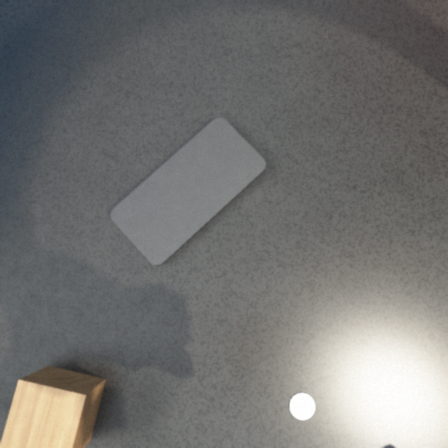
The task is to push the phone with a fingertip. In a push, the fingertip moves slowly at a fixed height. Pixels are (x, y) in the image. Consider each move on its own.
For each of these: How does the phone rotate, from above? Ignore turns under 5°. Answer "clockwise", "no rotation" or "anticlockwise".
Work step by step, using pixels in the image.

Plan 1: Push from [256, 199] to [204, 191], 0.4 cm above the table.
Center of mass: [189, 190]
Looking along the push, its line passes 0.1 cm right of the center of mass.
The fingertip meets that side 38° from head-on, so it slides along it, and the force ends up right of the center of mass.
That turns it counterclockwise.
Answer: anticlockwise

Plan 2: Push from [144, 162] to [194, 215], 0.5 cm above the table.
Center of mass: [189, 190]
Looking along the push, its line passes 1.4 cm right of the center of mass.
Pushing on the right turns it counterclockwise.
Answer: anticlockwise

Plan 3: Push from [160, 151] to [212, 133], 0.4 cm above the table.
Center of mass: [189, 190]
Looking along the push, its line passes 5.2 cm left of the center of mass.
Pushing on the left turns it clockwise.
Answer: clockwise

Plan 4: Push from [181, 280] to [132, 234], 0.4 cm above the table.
Center of mass: [189, 190]
Looking along the push, its line passes 7.5 cm left of the center of mass.
Pushing on the left turns it clockwise.
Answer: clockwise

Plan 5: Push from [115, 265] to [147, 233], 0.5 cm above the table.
Center of mass: [189, 190]
Looking along the push, its line passes 0.2 cm right of the center of mass.
That leaves almost no lever to turn it.
Answer: no rotation

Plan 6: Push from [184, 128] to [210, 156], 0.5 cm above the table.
Center of mass: [189, 190]
Looking along the push, its line passes 4.2 cm left of the center of mass.
Pushing on the left turns it clockwise.
Answer: clockwise

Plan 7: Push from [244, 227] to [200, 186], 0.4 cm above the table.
Center of mass: [189, 190]
Looking along the push, its line passes 1.1 cm right of the center of mass.
Pushing on the right turns it counterclockwise.
Answer: anticlockwise

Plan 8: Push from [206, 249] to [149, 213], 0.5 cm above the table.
Center of mass: [189, 190]
Looking along the push, its line passes 4.4 cm left of the center of mass.
Pushing on the left turns it clockwise.
Answer: clockwise
